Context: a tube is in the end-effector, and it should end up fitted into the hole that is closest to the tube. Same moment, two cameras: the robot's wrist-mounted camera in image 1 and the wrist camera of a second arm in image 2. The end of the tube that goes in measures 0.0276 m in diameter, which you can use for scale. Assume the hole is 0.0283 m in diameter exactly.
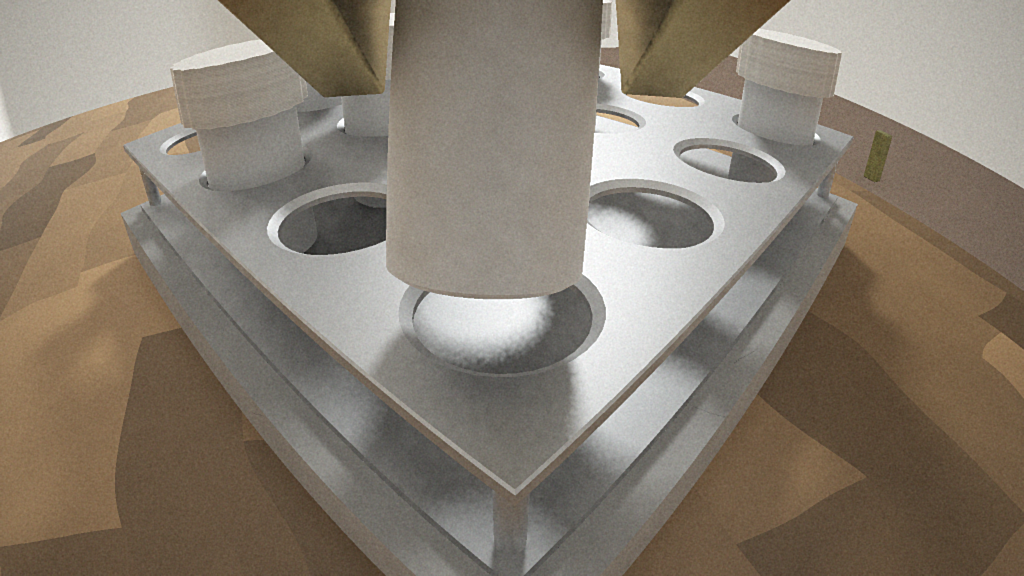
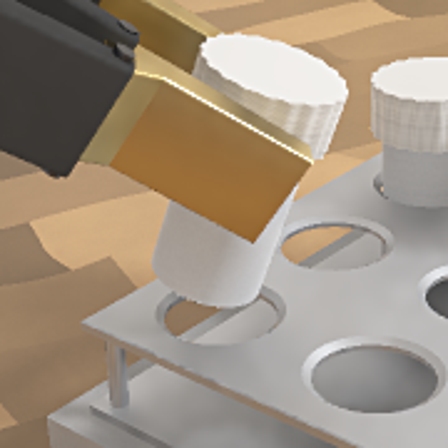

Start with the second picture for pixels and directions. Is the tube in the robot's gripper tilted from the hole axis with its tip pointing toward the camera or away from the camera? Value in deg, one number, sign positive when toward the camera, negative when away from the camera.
-3
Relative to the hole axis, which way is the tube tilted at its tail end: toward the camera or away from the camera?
toward
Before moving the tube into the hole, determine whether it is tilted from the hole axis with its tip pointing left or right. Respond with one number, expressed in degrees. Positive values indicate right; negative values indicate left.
-19
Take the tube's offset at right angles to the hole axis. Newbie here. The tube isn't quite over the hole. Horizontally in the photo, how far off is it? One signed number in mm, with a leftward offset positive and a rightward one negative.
+3.6 mm
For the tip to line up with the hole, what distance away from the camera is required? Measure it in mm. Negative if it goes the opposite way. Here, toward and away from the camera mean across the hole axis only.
-2.5
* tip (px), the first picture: [484, 272]
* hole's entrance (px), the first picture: [502, 304]
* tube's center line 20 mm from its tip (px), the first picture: [491, 129]
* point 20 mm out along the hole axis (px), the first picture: [502, 186]
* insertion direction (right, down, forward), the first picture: [-0.01, 0.81, 0.58]
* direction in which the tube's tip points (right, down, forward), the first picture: [-0.06, 0.95, 0.29]
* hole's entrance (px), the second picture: [220, 310]
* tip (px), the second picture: [204, 277]
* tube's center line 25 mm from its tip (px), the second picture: [233, 190]
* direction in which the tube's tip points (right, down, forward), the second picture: [-0.25, 0.81, 0.53]
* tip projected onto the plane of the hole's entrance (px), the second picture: [205, 306]
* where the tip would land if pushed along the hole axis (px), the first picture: [485, 318]
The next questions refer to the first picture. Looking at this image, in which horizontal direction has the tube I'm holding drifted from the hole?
To the left.
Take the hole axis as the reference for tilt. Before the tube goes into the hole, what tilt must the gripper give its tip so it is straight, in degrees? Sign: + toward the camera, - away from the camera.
-19°
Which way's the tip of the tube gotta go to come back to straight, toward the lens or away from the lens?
Away
